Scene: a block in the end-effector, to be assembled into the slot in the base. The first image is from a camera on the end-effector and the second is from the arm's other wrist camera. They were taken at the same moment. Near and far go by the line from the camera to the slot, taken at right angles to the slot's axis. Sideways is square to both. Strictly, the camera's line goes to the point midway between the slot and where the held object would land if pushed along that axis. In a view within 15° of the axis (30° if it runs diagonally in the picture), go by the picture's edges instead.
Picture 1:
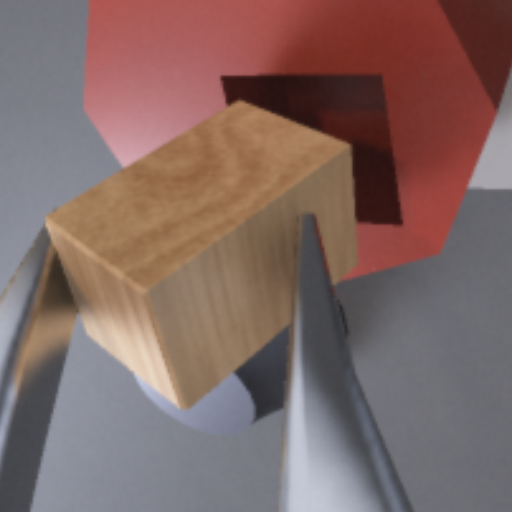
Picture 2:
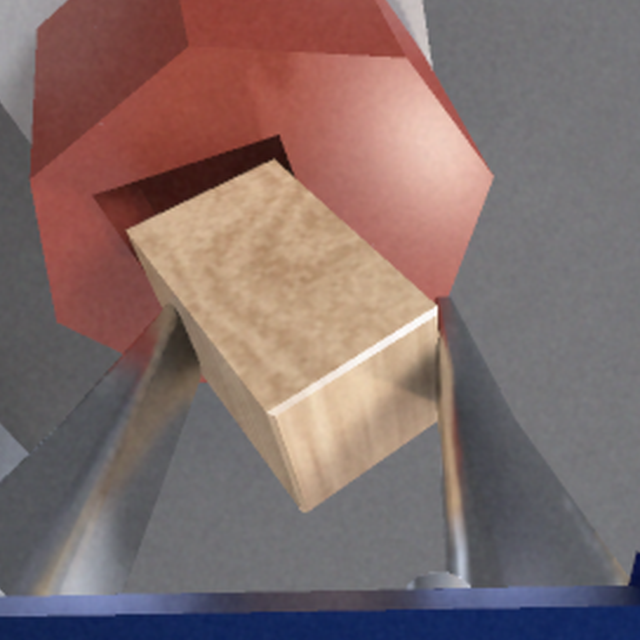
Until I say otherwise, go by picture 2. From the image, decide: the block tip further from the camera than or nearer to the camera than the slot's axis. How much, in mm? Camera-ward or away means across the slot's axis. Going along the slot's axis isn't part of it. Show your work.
Picture 2: tip at (221,251), slot at (221,231)
Picture 1: tip at (300,180), slot at (312,151)
Let g be the gap along the axis, d the offset away from picture 2's camera, and s the offset to the right in picture 2
s ≈ -0.5 mm
In picture 2 it looks 3.3 mm out along the axis: 0.68 g + 0.74 d = 3.3
In picture 1 it looks 5.4 mm out along the axis: 0.61 g - 0.71 d + 0.36 s = 5.4
Solving: g = 6.9 mm, d = -1.9 mm
Answer: Nearer, 1.9 mm
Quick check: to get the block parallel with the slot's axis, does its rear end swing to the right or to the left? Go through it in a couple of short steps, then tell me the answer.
Tip at (221,251)
30 mm back along its center line: (317,359)
If it were straight, that would be at (249,395)
The difference has a component of 74.1 px to the right
At about 7.01 px/mm, that's 74.1 / 7.01 = 10.6 mm
Its rear end leans asin(10.6 / 30) = 21° that way, so its tip points to the left
Answer: Left
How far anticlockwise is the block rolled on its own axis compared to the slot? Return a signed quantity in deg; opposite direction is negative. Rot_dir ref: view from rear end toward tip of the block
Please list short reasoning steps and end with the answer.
Across its tip, its midline runs from (155,285) to (283,219)
Matched to the slot, that would run from (159,291) to (281,212)
So it's rolled about 7° clockwise
Answer: -7
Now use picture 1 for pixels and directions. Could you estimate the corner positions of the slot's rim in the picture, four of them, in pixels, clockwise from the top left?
(219,75), (382,74), (403,225), (254,215)
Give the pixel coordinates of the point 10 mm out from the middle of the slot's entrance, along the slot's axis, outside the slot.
(291,180)
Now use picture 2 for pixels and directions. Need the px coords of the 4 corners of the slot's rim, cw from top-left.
(91,195), (279,134), (326,260), (172,311)
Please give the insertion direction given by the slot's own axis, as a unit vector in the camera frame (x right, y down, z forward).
[-0.28, -0.74, 0.61]
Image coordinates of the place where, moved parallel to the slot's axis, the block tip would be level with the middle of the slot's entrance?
(216,223)
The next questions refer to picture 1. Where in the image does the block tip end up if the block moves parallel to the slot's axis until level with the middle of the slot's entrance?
(314,160)
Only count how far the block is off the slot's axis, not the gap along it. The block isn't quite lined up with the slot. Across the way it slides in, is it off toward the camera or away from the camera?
away
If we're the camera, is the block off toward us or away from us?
away from us
